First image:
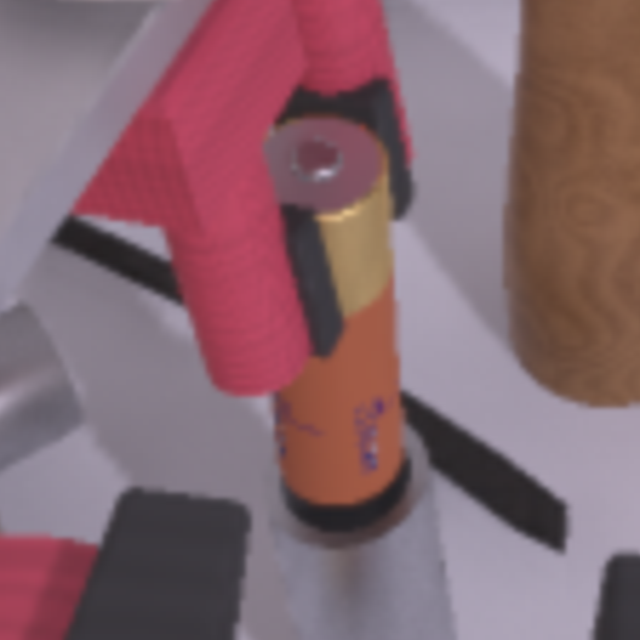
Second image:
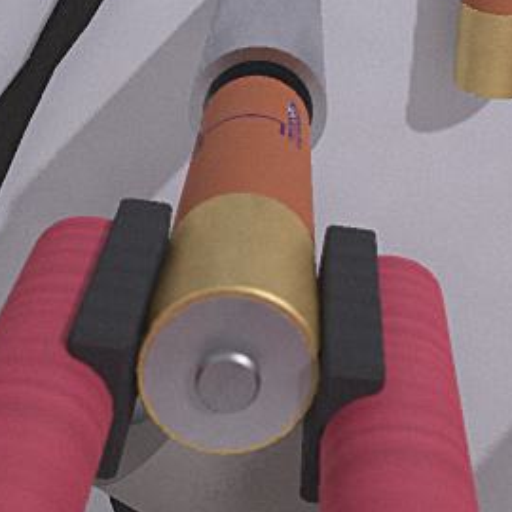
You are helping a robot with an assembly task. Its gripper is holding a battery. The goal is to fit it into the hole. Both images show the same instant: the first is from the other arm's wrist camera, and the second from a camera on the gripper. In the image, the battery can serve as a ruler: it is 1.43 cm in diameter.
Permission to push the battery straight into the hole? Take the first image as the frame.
No. Tilt the battery's rear end 3.8 degrees left and 2.4 degrees away from the camera, pivoting on its tip. Then guide it straight in.

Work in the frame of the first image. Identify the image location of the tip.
[340, 452]

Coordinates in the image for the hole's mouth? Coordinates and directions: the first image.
[345, 476]

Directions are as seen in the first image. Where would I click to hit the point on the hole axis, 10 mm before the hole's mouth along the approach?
[335, 424]

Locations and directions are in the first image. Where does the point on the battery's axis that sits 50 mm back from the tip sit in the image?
[317, 165]

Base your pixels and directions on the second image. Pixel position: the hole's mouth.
[258, 111]

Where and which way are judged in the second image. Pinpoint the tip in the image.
[255, 126]

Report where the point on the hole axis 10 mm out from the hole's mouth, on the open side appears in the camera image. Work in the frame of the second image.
[254, 146]

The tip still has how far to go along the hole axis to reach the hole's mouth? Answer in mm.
4.4 mm

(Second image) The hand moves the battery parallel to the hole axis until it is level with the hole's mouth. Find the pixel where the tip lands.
[257, 111]

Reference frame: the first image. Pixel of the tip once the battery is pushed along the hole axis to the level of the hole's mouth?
[345, 475]
